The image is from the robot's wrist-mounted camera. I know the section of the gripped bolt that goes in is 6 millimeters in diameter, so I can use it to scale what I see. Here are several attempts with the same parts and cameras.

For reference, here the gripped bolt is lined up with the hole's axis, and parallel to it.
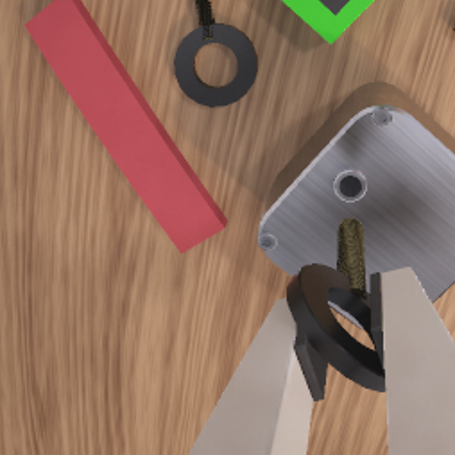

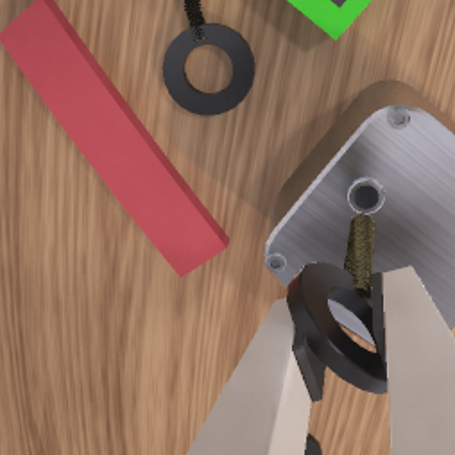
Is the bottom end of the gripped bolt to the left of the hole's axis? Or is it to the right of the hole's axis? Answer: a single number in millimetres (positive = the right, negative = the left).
-1.7

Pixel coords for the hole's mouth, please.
(366, 197)

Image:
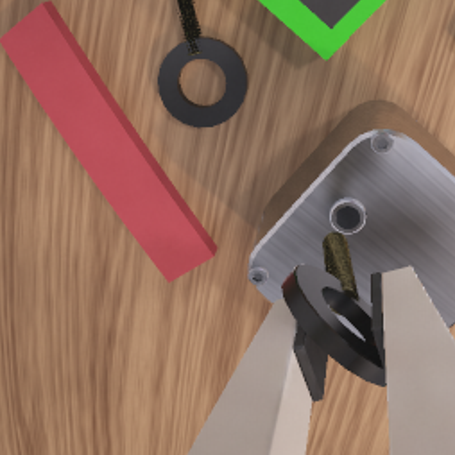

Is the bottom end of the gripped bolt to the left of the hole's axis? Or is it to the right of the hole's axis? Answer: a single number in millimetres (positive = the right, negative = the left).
-3.0

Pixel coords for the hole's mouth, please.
(347, 217)

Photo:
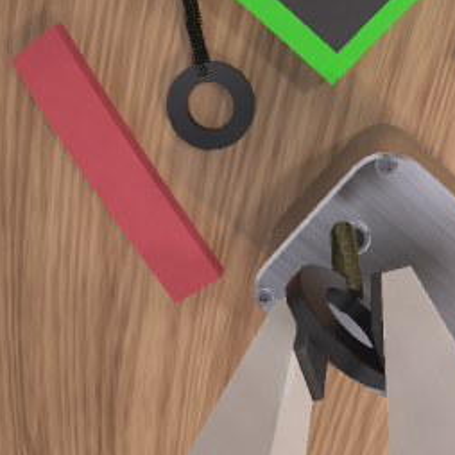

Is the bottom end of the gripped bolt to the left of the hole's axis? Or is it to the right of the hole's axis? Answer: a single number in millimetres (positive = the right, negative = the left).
-2.5

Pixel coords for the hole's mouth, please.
(352, 239)

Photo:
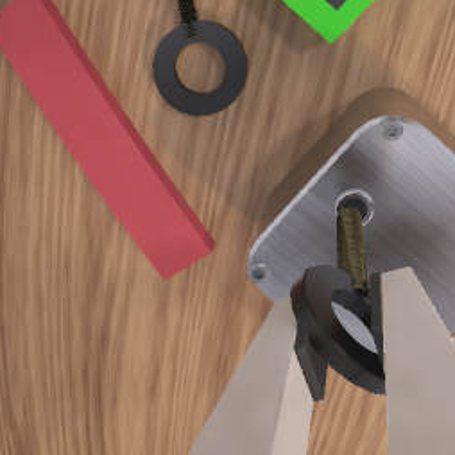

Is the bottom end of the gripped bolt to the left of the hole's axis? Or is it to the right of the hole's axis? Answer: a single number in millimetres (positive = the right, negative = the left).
-1.3

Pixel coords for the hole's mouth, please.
(354, 210)

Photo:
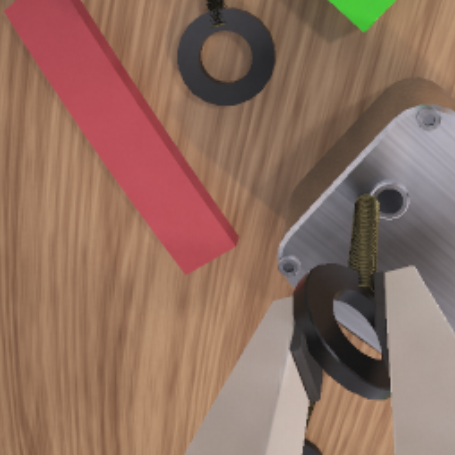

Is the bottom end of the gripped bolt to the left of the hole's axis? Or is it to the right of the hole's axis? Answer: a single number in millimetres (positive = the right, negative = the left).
-5.2

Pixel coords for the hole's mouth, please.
(389, 201)
